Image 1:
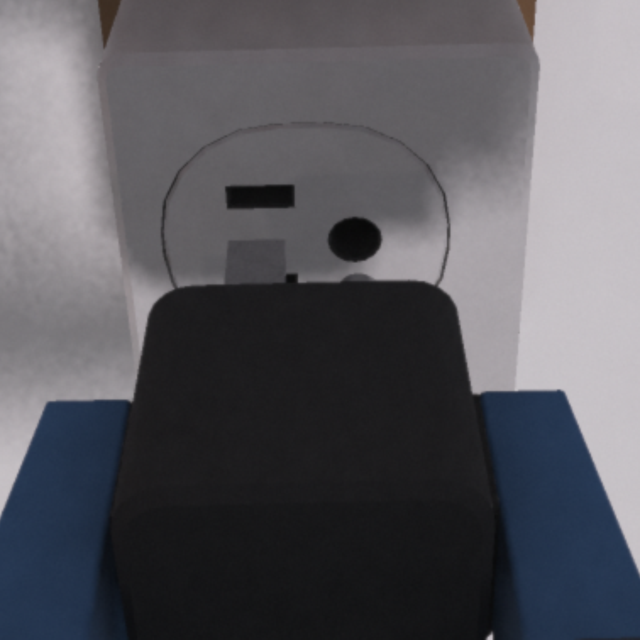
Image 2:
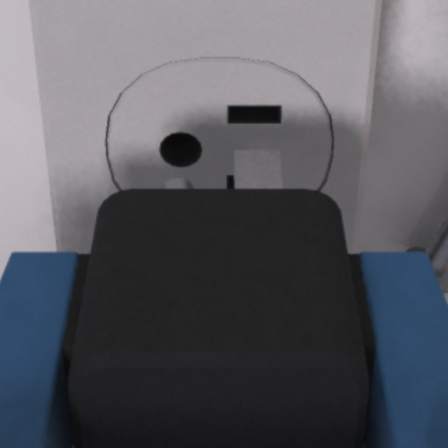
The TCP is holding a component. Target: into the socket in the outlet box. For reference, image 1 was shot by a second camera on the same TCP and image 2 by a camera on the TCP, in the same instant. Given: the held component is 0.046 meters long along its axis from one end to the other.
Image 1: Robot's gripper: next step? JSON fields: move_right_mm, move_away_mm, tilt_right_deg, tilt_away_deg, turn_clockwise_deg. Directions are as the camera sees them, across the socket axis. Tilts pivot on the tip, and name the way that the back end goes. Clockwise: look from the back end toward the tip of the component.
{"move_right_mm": 0.0, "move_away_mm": 0.0, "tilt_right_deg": 0, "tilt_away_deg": 0, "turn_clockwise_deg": 0}
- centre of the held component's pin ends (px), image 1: [305, 289]
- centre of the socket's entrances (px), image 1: [305, 240]
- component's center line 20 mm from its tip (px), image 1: [306, 409]
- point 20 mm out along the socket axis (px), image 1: [305, 347]
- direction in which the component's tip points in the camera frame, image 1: [0.00, -0.51, 0.86]
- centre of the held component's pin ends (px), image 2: [219, 189]
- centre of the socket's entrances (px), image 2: [219, 149]
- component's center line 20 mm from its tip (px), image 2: [219, 287]
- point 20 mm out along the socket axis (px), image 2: [219, 236]
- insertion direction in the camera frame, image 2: [0.00, -0.51, 0.86]
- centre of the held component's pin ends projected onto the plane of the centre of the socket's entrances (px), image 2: [219, 149]
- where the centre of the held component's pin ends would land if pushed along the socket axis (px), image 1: [305, 241]
